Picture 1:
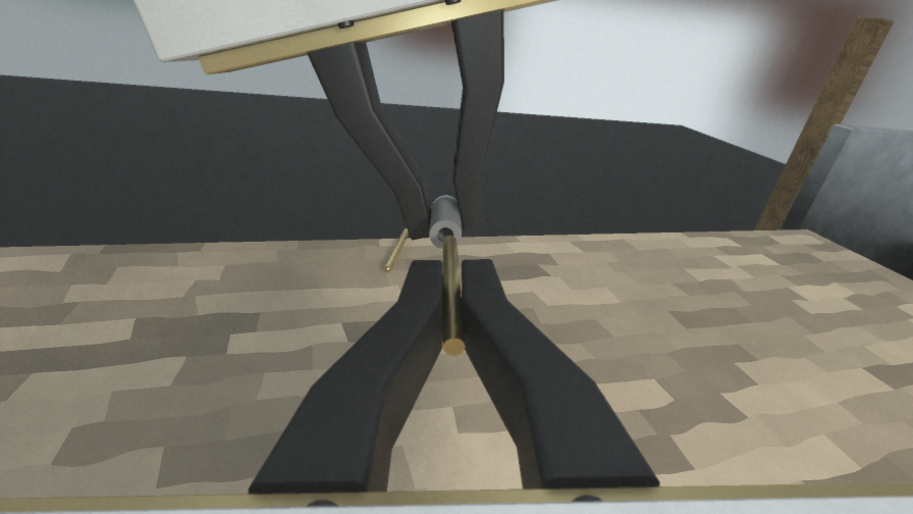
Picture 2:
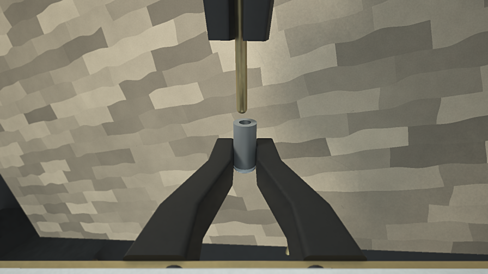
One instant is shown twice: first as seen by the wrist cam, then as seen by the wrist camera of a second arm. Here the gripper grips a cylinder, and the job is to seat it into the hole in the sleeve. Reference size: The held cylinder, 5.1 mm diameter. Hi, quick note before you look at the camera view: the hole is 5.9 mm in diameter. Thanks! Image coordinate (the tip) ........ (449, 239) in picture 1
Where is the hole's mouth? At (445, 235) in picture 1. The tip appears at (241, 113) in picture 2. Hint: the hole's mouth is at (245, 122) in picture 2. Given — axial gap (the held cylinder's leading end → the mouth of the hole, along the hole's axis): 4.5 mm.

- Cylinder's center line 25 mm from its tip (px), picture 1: (451, 275)
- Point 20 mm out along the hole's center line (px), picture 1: (445, 261)
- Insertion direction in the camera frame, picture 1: [-0.01, -0.46, 0.89]
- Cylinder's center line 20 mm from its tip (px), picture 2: (241, 70)
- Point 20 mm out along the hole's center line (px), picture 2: (245, 80)
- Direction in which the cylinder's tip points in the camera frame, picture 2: [0.01, 0.91, 0.42]
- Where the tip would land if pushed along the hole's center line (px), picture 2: (241, 122)
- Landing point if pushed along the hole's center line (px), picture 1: (449, 234)
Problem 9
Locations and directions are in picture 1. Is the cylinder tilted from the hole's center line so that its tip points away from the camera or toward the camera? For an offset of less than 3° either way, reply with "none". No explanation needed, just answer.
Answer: none
